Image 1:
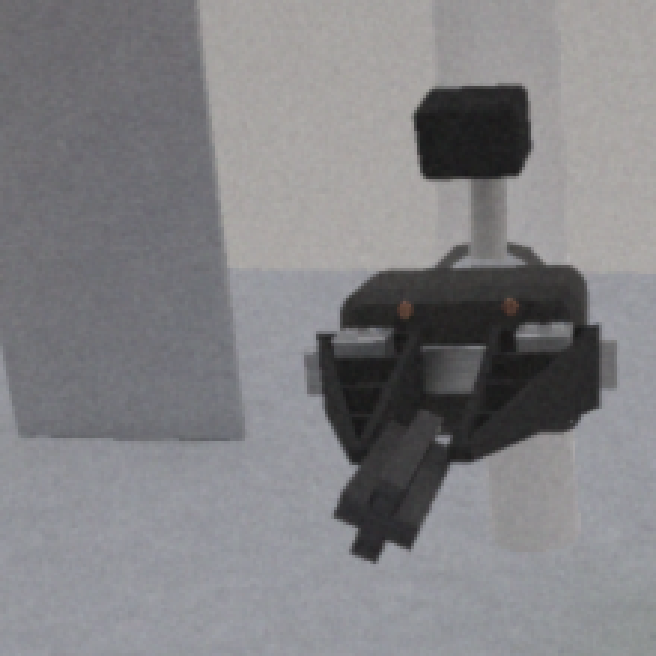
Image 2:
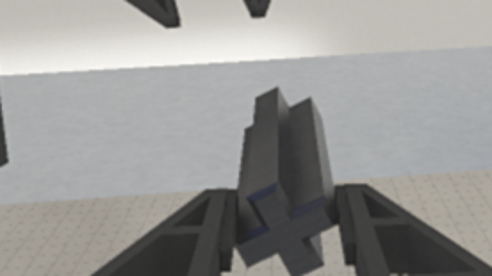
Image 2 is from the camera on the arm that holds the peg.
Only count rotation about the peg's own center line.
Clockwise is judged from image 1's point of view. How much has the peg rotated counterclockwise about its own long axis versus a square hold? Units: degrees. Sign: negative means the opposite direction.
-25
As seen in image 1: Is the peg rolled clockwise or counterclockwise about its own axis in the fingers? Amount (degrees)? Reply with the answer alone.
Clockwise, 25°
